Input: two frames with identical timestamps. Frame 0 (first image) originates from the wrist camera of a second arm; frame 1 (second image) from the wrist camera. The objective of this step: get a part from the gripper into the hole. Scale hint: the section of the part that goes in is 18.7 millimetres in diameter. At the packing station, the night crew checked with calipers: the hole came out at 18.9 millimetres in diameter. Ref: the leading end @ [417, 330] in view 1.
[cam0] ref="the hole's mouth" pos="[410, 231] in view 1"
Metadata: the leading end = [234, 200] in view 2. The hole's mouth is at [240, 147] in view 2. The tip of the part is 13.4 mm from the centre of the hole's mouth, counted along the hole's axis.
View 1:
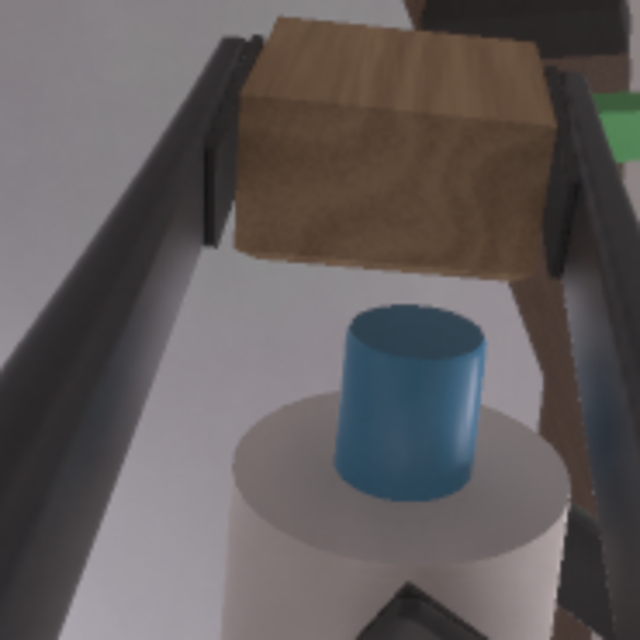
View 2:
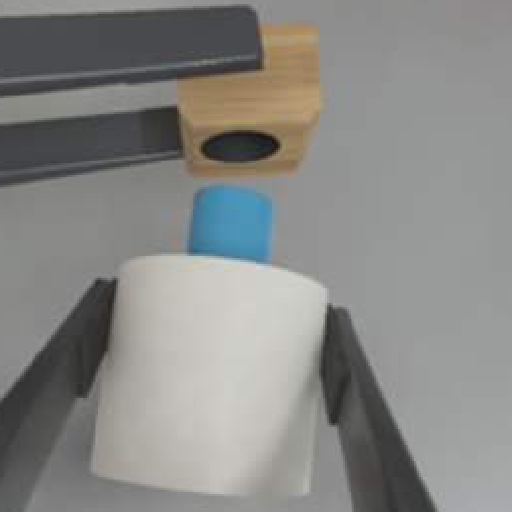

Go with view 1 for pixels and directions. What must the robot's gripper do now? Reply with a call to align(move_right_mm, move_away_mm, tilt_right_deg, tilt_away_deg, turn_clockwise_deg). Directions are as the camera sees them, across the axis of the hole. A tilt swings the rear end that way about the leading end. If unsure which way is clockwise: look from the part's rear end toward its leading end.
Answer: align(-2.3, 2.0, -1, 10, 0)
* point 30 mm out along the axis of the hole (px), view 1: [389, 423]
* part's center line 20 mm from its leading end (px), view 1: [403, 469]
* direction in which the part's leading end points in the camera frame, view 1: [0.11, -0.98, -0.19]
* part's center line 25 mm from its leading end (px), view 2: [221, 309]
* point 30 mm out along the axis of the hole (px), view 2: [247, 274]
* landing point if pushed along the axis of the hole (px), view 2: [231, 144]
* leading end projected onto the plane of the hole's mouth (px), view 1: [427, 240]
